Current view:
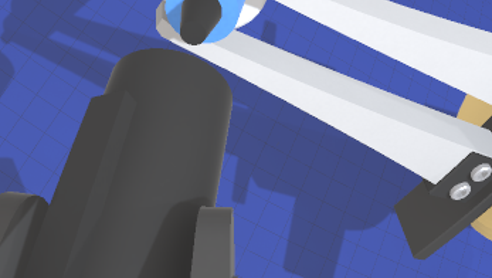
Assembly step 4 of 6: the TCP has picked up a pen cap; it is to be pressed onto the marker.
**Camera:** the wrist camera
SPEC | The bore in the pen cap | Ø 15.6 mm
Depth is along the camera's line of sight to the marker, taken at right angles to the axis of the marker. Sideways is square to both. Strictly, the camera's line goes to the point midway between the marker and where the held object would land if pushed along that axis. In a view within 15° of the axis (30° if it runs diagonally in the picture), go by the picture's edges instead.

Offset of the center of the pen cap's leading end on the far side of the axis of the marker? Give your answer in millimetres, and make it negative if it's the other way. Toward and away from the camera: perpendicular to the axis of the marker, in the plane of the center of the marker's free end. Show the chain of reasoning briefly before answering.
Leading end at (171, 91), marker at (192, 33)
Gap along the axis ≈ 8.0 mm
Pushed straight on, it lands at (181, 64)
Its miss has a component of 33.1 px to the far side
Scale that way ≈ 5.39 px/mm
Offset = 33.1 / 5.39 = 6.1 mm
=> +6.1
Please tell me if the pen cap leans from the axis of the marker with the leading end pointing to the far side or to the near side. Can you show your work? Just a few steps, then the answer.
If it were straight, the pen cap would be seen about 36° from end-on
It's seen about 50° from end-on
Its rear end leans 50 - 36 = 14° to the far side, so its leading end points to the near side
=> Near side
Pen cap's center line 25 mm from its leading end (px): (130, 240)
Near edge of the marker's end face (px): (197, 22)
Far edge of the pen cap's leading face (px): (157, 124)
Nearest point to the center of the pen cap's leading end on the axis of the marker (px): (183, 59)
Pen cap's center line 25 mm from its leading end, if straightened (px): (126, 210)
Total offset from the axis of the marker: 6.1 mm
